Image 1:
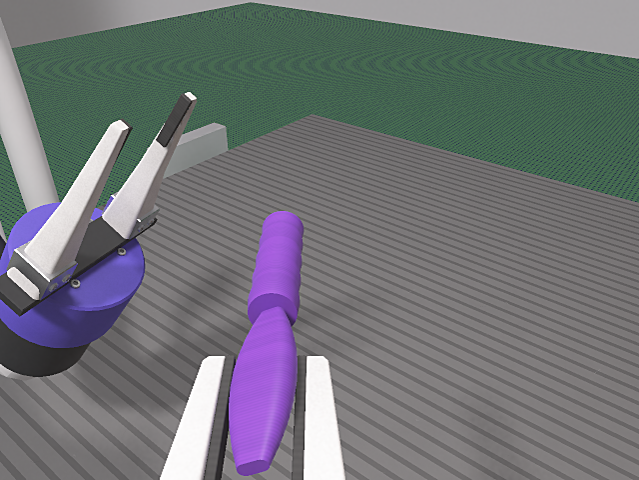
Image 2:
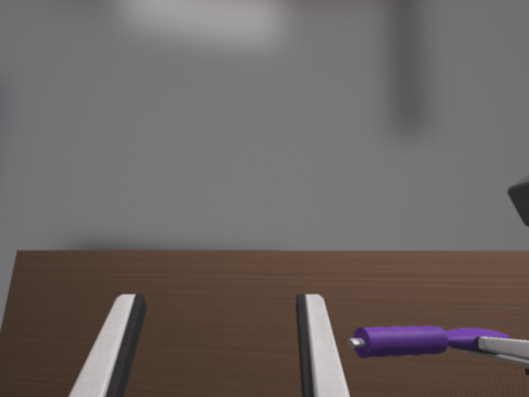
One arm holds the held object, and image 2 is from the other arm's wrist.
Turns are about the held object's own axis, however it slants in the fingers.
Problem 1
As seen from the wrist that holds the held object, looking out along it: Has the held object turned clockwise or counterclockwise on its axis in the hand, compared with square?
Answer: counterclockwise
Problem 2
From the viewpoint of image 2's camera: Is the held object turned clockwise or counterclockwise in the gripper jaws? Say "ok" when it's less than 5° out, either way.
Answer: clockwise
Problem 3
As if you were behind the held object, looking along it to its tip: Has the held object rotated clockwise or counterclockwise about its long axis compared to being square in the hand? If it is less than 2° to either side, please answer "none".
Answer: counterclockwise
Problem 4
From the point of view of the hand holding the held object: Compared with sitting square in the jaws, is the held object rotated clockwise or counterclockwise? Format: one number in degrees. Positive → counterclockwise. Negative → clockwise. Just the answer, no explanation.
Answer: +21.9
